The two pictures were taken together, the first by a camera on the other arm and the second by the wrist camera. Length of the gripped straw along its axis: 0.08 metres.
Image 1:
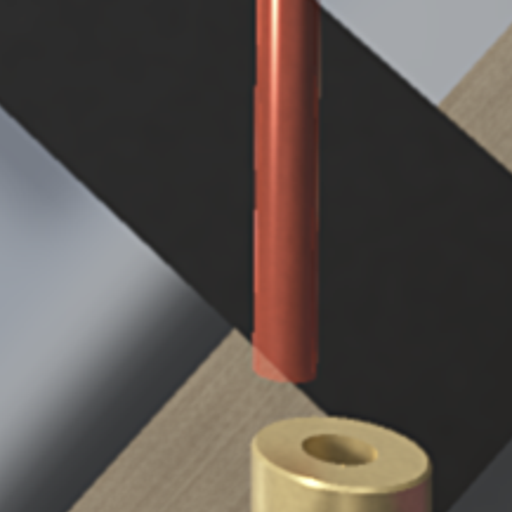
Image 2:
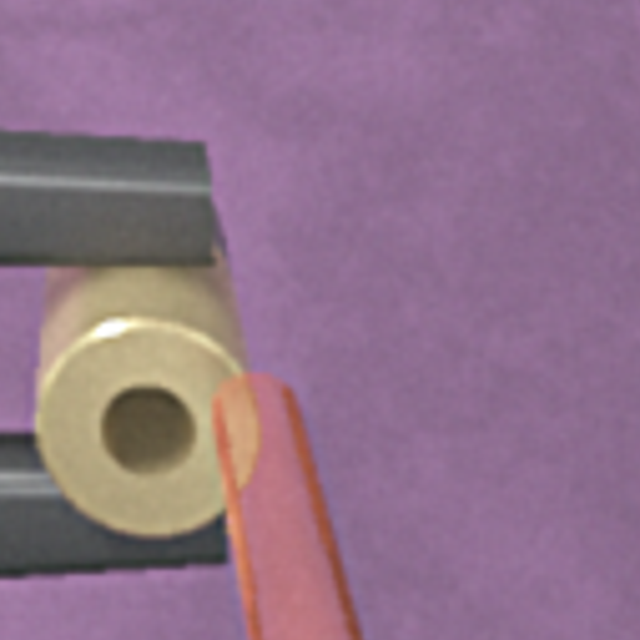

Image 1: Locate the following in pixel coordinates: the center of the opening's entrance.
(339, 449)

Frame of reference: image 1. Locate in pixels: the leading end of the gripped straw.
(285, 372)

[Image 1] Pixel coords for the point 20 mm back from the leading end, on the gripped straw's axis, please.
(286, 203)

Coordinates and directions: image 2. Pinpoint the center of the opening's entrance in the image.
(148, 430)

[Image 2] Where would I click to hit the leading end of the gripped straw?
(255, 414)

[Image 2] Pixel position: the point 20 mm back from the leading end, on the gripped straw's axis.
(281, 531)

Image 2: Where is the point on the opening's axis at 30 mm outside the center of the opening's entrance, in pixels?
(160, 607)

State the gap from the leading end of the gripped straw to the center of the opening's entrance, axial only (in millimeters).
5

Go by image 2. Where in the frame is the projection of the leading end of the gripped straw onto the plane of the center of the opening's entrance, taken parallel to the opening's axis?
(250, 388)

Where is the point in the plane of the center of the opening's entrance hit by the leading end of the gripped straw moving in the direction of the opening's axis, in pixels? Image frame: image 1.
(284, 418)

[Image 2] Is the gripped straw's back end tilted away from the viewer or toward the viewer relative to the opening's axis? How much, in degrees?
1 degree away

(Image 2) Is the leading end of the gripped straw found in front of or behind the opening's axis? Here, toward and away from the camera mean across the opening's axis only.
In front

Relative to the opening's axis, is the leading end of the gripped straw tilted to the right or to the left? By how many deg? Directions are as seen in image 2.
1 degree left

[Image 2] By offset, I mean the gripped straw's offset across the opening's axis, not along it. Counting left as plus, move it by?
9 mm

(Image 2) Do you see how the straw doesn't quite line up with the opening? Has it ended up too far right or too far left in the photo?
It's ended up too far right.
